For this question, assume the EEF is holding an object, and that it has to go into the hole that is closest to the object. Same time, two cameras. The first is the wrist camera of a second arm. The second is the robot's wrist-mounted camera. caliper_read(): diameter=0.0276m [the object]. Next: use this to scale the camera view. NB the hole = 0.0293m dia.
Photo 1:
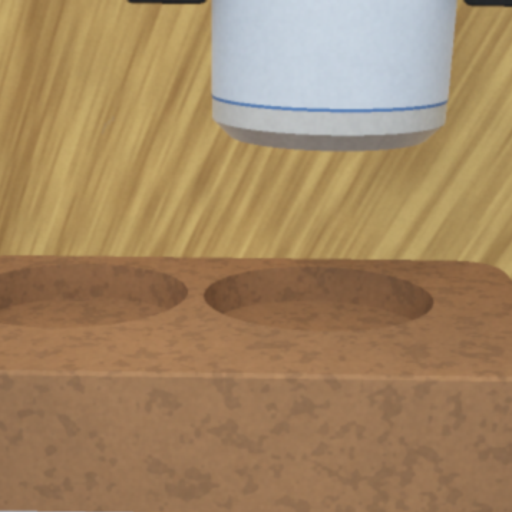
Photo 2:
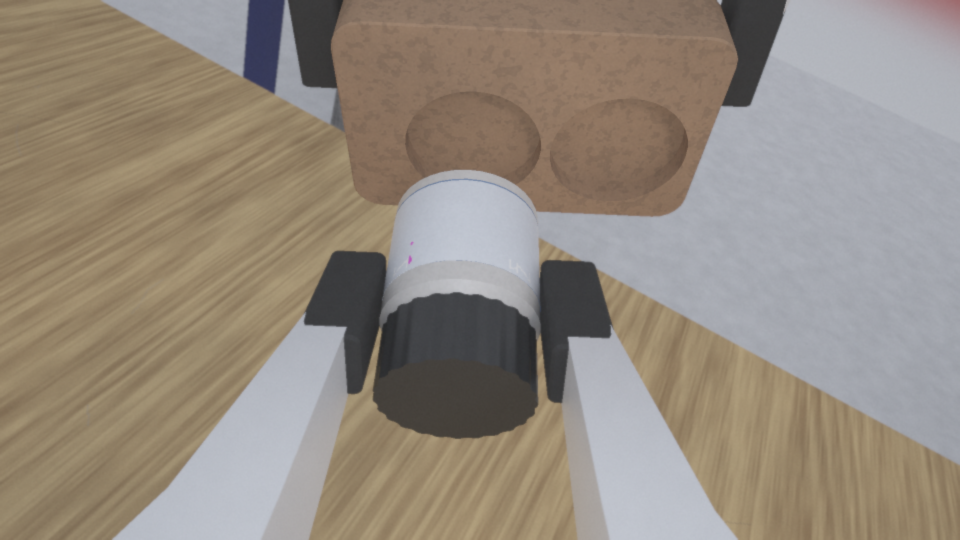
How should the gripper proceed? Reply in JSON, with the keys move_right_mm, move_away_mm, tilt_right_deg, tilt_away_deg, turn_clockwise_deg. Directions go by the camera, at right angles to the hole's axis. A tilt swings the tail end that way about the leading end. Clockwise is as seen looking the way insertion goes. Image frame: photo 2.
{"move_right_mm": 0.3, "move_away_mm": 0.1, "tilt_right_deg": 0, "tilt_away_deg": 1, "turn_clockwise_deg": 0}
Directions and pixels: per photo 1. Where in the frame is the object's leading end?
(326, 135)
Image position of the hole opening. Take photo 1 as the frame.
(317, 295)
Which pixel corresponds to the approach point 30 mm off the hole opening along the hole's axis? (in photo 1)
(327, 47)
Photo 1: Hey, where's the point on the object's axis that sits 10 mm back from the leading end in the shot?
(330, 47)
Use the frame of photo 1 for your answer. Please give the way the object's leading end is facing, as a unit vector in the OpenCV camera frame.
[-0.01, 0.92, 0.39]
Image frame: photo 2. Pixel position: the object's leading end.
(467, 215)
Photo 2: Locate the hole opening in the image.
(473, 147)
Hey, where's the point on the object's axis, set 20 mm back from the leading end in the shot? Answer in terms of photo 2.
(462, 296)
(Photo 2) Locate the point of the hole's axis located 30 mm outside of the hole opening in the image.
(466, 255)
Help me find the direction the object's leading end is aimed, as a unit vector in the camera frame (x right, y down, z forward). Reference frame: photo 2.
[0.03, -0.77, 0.63]
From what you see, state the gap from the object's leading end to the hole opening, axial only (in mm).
20.0
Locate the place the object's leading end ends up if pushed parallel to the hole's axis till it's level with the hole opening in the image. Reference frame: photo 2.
(471, 146)
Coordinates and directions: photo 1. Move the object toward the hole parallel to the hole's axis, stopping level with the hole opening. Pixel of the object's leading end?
(320, 295)
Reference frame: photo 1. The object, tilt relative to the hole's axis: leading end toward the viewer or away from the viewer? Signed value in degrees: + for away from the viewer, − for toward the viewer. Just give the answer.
1
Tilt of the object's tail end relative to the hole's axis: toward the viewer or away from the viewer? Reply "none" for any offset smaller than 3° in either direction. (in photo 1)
none
